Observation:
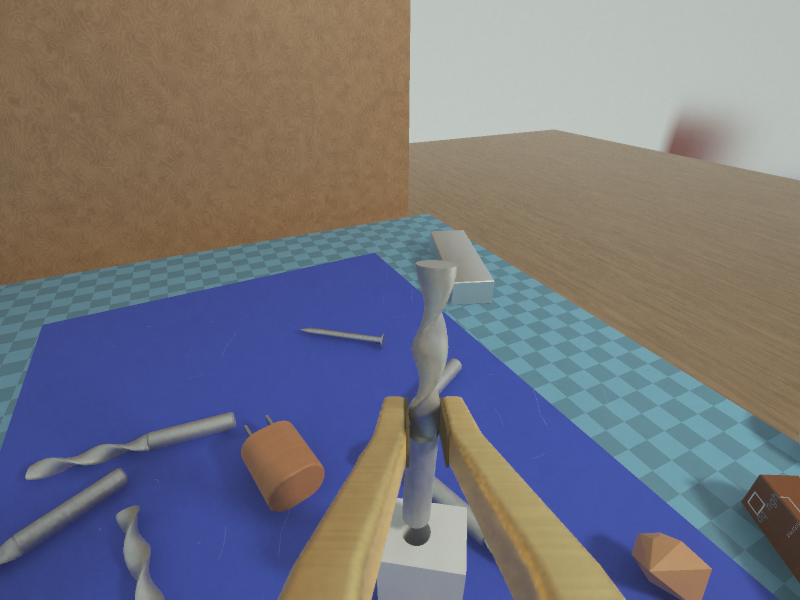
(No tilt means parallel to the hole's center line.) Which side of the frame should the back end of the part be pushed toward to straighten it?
Left
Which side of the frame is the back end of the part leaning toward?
Right
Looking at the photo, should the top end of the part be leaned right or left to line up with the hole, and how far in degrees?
Left, 2°
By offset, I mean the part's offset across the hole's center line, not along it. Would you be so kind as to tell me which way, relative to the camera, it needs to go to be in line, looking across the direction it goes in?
Toward the camera
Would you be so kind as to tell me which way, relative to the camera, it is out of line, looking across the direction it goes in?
Away from the camera
